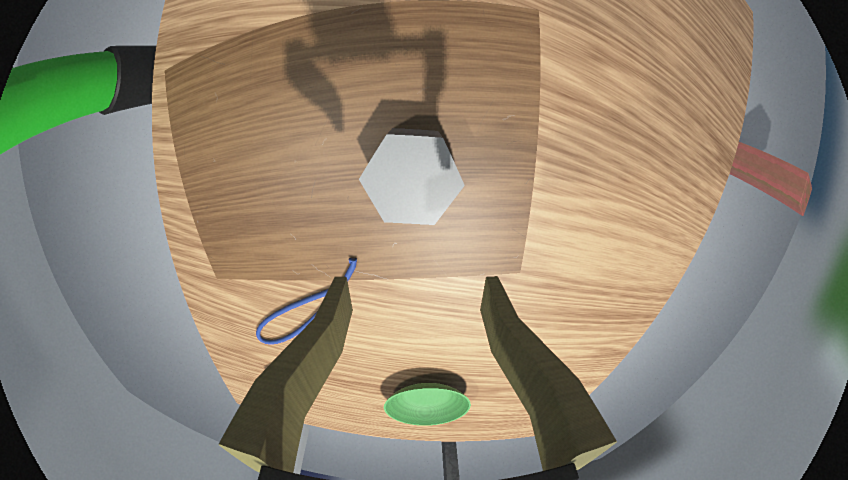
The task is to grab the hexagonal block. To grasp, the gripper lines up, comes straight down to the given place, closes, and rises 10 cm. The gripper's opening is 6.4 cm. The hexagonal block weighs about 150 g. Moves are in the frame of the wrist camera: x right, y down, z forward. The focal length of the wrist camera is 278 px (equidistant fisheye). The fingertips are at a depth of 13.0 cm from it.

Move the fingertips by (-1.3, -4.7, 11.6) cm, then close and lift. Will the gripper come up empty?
Yes.

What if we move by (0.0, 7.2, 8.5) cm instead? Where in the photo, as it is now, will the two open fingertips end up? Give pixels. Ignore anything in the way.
(381, 358) and (458, 357)

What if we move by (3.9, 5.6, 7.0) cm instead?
(428, 349) and (510, 344)

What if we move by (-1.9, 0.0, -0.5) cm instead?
(310, 294) and (444, 297)

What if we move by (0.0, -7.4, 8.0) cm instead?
(377, 177) and (460, 178)

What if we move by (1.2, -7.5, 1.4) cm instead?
(379, 149) and (496, 151)

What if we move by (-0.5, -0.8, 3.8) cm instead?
(358, 270) and (462, 270)

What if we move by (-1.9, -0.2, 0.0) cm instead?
(312, 288) and (442, 290)

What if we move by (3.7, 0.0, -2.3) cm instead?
(428, 307) and (574, 300)
